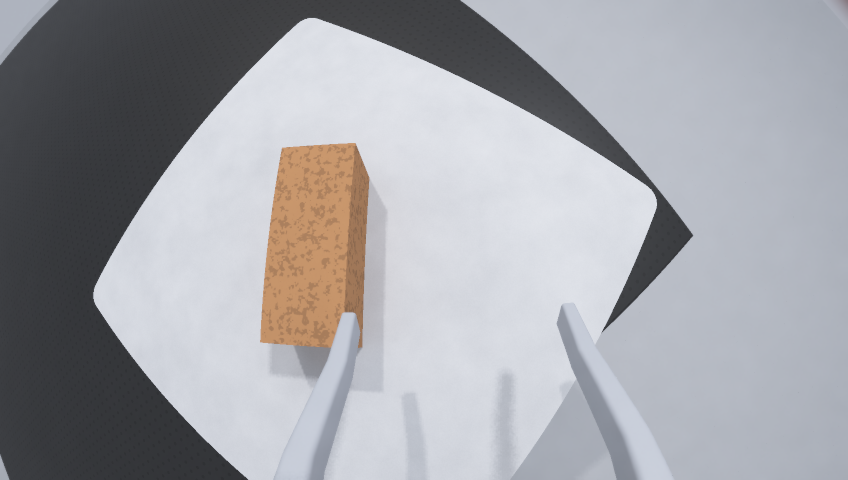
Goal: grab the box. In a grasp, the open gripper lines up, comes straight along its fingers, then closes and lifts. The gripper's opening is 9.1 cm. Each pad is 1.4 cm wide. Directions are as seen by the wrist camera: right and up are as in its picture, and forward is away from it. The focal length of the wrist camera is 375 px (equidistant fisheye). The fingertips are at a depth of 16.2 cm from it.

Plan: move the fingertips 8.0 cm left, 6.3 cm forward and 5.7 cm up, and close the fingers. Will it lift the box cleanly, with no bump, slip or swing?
Yes

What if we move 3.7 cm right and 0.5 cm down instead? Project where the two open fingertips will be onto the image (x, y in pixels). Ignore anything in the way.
[440, 335] and [626, 320]

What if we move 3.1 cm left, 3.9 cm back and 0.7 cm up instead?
[256, 325] and [512, 321]

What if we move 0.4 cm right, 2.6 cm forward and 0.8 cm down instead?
[373, 327] and [547, 319]

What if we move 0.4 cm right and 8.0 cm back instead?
[320, 394] and [670, 367]
